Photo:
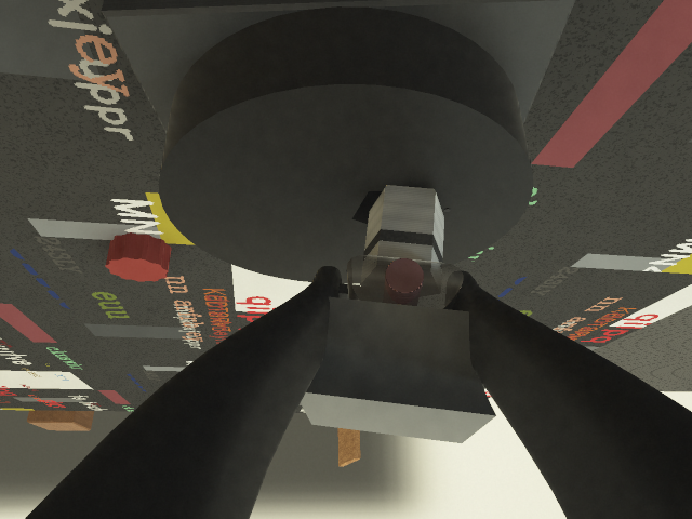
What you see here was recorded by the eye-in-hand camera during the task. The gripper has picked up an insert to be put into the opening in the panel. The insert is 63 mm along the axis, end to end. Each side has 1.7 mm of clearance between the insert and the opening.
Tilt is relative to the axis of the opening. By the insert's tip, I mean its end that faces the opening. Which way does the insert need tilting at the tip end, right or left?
Left

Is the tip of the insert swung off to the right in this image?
Yes.

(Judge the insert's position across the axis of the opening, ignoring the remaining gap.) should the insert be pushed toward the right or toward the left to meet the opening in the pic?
toward the left

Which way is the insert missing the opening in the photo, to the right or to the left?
It's missing it to the right.

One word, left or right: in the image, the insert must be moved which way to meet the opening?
left

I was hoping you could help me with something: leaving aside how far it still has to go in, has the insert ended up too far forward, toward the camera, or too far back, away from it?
forward

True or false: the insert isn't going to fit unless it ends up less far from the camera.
False

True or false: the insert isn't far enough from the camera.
True

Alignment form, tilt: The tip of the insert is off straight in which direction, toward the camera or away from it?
The tip is off straight by 2° away from the camera.

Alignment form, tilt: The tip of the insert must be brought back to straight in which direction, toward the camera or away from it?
The tip must be brought back 2° toward the camera.

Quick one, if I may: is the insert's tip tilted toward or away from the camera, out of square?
Away
